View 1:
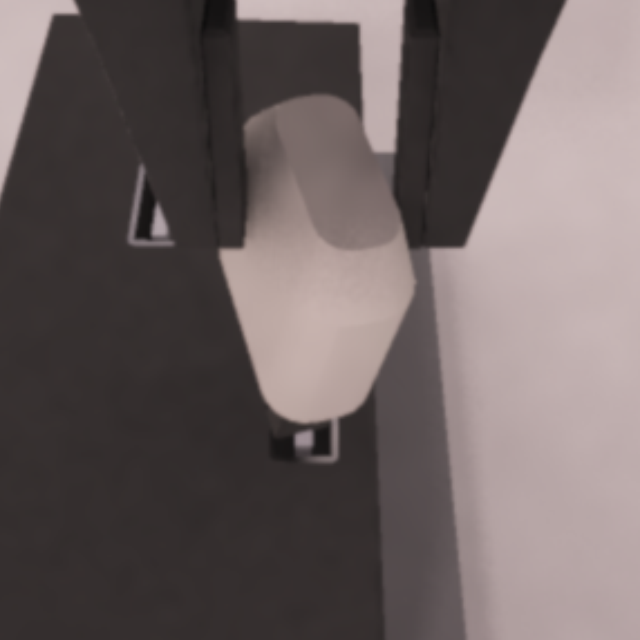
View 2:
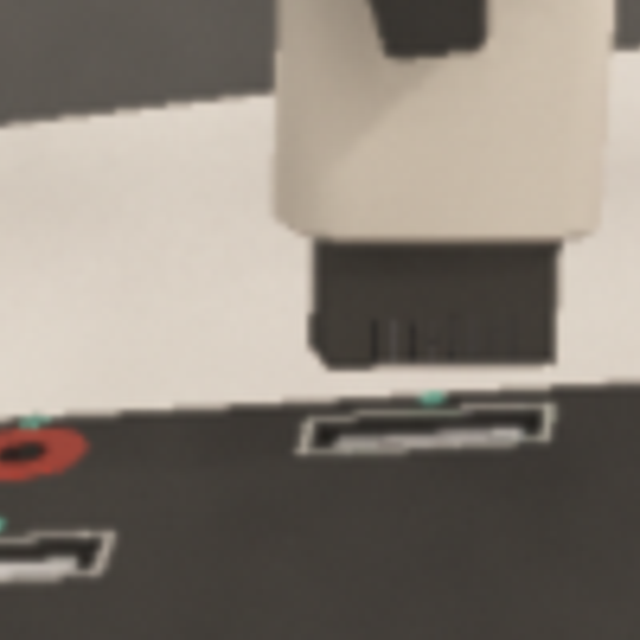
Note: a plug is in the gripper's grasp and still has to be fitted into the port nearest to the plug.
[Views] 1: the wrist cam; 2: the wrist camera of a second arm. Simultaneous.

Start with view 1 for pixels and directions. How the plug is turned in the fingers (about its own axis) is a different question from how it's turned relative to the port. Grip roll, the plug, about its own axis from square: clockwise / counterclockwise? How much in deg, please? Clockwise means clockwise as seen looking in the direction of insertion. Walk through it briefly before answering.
Across its tip, its midline runs from [252, 366] to [303, 355]
Square in the fingers, that would run from [251, 358] to [304, 363]
So it's rolled about 18° counterclockwise
Final answer: Counterclockwise, 18°
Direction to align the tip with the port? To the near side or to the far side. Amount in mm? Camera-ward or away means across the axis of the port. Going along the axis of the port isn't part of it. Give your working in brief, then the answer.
View 1: tip at [278, 361], port at [304, 388]
View 2: tip at [431, 358], port at [427, 429]
Let g be the gap along the axis, d the offset away from view 1's camera, and s the offset to the right in view 1
s ≈ -3.2 mm
In view 1 it looks 2.9 mm out along the axis: 0.56 g + 0.83 d + 0.02 s = 2.9
In view 2 it looks 5.4 mm out along the axis: 0.92 g + 0.05 d + 0.38 s = 5.4
Solving: g = 7.3 mm, d = -1.3 mm
Final answer: Far side, 1.3 mm
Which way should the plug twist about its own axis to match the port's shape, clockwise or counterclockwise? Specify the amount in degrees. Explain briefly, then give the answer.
Across its tip, its midline runs from [252, 366] to [303, 355]
Matched to the port, that would run from [251, 358] to [304, 363]
So it's rolled about 19° counterclockwise
Final answer: Clockwise, 19°
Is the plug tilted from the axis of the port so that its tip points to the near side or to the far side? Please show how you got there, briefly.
Tip at [278, 361]
30 mm back along its center line: [323, 210]
If it were straight, that would be at [281, 175]
The difference has a component of 29.8 px to the near side
At about 7.63 px/mm, that's 29.8 / 7.63 = 3.9 mm
Its top leans asin(3.9 / 30) = 7° that way, so its tip points to the far side
Final answer: Far side
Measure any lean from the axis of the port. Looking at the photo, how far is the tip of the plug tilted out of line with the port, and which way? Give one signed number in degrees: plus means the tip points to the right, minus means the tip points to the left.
-8°
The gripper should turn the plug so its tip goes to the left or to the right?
So the tip goes to the right.
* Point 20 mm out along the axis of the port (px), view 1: [309, 281]
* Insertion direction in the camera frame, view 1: [-0.04, 0.72, 0.69]
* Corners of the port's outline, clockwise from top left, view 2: [314, 420], [545, 406], [541, 438], [306, 452]
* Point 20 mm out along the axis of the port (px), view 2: [401, 189]
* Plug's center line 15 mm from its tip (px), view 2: [440, 168]
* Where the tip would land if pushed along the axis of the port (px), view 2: [441, 444]
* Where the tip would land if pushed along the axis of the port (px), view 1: [277, 397]
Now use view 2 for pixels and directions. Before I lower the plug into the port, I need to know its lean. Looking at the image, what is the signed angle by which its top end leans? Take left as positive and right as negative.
-8°
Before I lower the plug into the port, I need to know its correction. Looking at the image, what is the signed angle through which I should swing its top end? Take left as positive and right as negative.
8°
